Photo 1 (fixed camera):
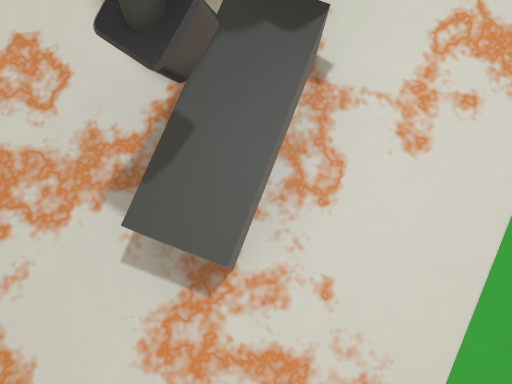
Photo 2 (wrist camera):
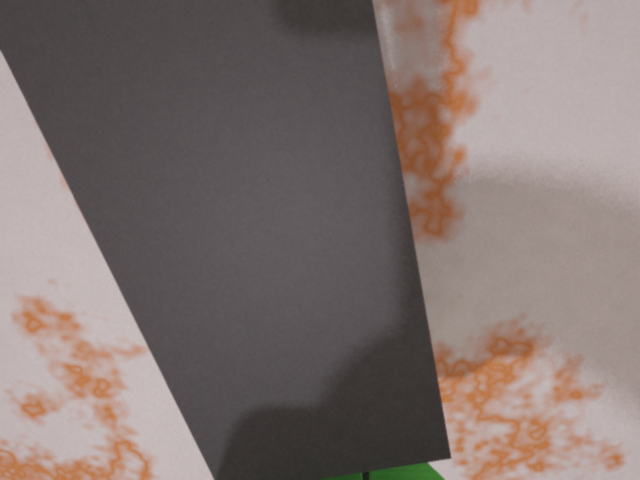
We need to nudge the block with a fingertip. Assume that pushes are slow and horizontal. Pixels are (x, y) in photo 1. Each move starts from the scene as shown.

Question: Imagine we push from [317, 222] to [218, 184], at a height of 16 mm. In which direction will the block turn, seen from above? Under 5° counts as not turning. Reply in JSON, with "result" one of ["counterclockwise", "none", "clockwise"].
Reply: {"result": "clockwise"}

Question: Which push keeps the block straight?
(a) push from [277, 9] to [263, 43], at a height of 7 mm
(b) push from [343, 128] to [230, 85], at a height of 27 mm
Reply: (a)
